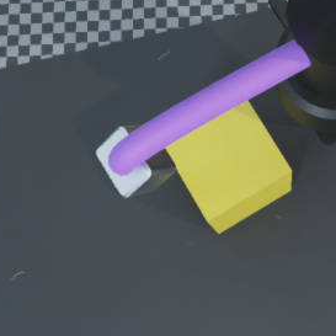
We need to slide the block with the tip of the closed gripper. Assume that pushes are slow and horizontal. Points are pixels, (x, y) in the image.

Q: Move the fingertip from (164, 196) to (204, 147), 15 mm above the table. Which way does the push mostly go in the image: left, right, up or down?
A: up

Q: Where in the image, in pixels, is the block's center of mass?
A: (230, 167)

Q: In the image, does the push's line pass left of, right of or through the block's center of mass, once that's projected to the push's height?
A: Left of it

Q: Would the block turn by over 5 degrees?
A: Yes
